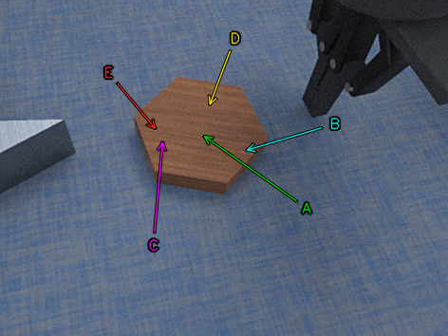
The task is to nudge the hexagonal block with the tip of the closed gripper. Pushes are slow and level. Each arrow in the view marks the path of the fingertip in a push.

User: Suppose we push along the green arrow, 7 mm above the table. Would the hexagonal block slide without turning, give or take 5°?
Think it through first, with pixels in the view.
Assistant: The push goes from (296, 201) to (204, 136).
In the view, it goes mostly left.
The center of mass is at (199, 133).
The push's line passes through the center of mass.
Pushing left, through the center of mass, slides it with almost no turn.
Answer: Yes.
